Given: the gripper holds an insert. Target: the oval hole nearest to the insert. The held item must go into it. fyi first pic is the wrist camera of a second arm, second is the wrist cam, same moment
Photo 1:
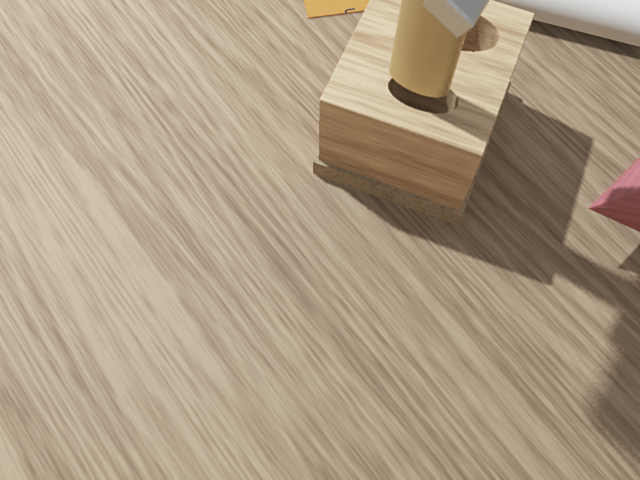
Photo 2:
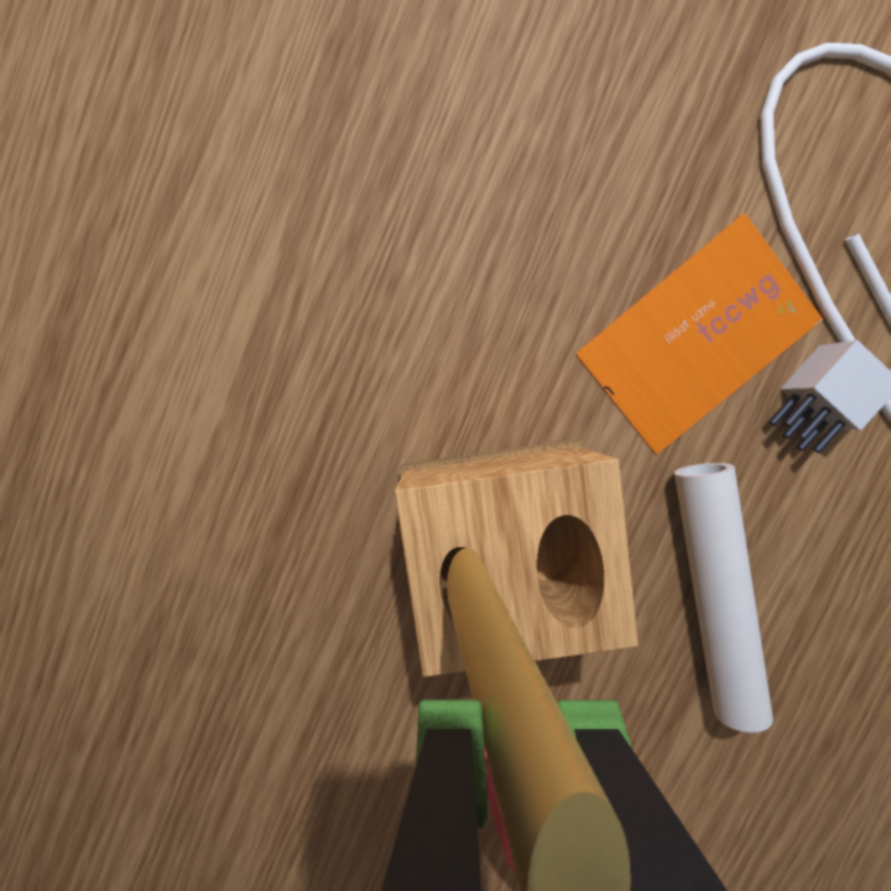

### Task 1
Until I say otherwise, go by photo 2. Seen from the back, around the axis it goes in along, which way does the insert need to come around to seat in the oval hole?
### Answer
Counterclockwise
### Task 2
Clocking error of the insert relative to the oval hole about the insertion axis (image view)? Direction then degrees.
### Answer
CW 8 deg
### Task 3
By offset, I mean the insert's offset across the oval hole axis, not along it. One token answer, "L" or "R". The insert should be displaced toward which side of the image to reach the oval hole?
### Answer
L
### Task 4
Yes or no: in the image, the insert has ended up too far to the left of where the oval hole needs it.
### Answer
No
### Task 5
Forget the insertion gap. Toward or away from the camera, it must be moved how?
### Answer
Away from the camera
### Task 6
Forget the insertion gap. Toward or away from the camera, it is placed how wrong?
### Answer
Too much toward the camera
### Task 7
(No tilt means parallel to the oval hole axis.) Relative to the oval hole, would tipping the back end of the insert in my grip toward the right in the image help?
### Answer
No
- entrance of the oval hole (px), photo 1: (422, 93)
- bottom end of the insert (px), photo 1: (418, 79)
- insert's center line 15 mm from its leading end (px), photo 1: (426, 49)
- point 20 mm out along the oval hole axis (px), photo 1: (431, 56)
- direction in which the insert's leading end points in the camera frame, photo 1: [-0.04, 0.49, 0.87]
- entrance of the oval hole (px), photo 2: (464, 587)
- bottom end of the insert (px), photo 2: (466, 585)
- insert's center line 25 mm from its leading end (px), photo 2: (481, 625)
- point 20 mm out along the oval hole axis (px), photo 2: (468, 617)
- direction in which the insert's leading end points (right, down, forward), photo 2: [-0.10, -0.08, 0.99]
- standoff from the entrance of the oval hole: 5.4 mm
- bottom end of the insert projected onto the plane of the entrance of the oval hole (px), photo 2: (465, 578)
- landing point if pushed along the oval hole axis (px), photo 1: (416, 89)
